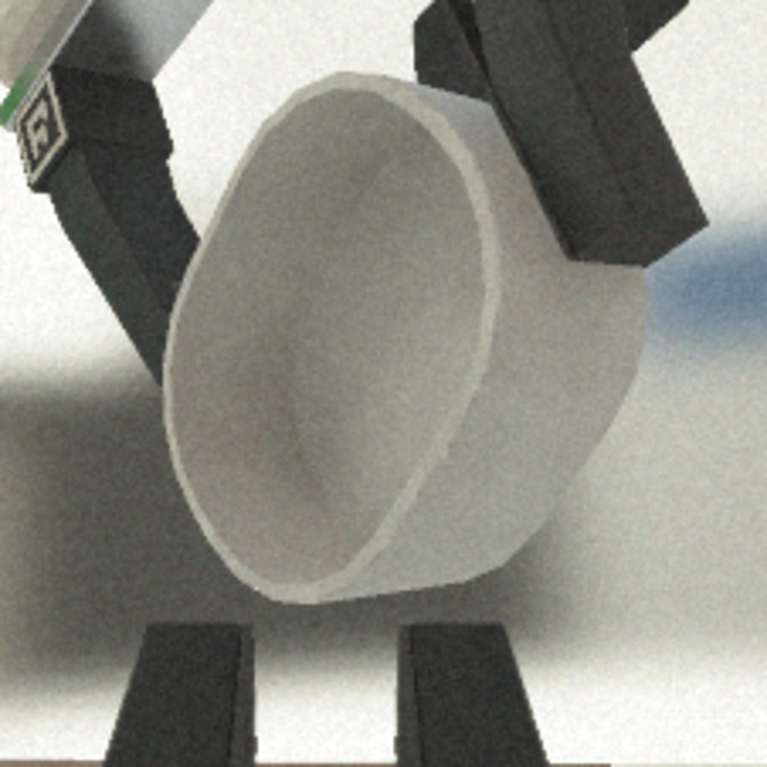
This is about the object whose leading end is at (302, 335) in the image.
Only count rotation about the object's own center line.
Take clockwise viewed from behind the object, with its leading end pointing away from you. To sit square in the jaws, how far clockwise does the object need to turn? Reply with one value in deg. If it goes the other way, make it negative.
-23

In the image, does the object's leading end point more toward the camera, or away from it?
Toward
